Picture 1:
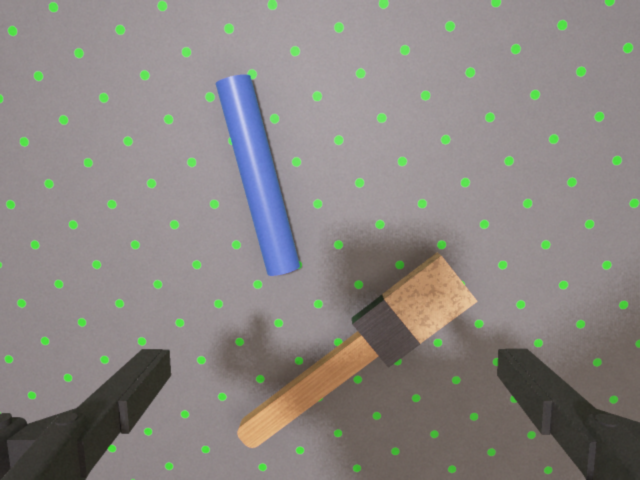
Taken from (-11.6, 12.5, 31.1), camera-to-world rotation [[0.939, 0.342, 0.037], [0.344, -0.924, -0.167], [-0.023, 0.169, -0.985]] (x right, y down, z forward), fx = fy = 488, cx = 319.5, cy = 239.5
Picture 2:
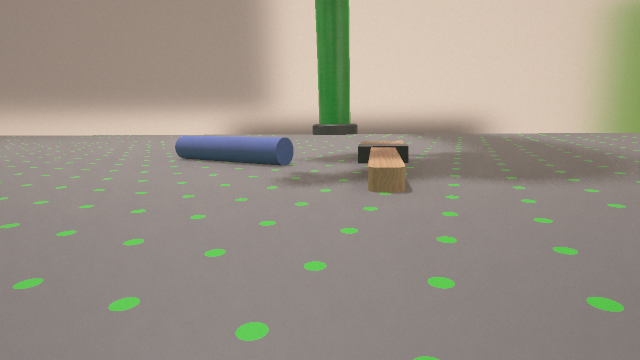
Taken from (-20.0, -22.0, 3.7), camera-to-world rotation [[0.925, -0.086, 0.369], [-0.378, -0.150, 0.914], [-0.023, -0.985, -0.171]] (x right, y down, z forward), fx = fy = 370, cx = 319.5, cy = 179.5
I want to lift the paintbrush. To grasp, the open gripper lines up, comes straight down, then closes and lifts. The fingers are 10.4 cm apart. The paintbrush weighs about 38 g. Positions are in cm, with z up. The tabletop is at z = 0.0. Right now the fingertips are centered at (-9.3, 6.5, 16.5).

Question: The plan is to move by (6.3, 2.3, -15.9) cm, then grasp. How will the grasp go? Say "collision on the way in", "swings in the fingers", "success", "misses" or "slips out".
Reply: slips out

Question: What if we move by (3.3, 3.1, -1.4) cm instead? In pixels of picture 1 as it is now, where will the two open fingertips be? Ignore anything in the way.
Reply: (303, 297) and (612, 296)

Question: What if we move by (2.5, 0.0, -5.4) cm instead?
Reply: (266, 329) and (509, 328)

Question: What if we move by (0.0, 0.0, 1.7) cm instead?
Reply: (151, 386) and (517, 387)
